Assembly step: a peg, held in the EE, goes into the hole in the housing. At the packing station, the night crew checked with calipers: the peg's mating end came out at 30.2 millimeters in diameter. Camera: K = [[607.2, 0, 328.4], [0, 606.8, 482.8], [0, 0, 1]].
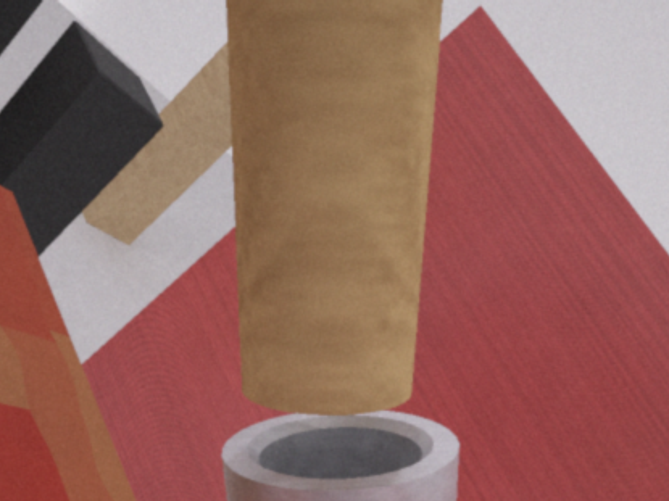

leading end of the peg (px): [326, 388]
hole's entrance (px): [339, 442]
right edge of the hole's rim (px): [421, 439]
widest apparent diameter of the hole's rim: 164 px
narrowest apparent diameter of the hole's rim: 56 px
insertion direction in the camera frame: [0.04, 0.92, 0.40]
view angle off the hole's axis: 70.3°
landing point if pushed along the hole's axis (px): [329, 443]
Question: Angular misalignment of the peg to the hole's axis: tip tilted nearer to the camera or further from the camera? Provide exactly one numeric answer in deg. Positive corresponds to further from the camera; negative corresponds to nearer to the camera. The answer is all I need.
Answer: 1.6
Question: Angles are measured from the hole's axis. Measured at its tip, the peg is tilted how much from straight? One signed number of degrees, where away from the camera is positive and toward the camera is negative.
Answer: +1.6°
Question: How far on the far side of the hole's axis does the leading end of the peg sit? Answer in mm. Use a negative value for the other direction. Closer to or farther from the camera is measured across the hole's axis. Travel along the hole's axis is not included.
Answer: 0
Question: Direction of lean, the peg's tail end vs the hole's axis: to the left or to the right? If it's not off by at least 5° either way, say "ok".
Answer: ok
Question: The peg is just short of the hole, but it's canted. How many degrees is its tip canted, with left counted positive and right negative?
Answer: +3.4°
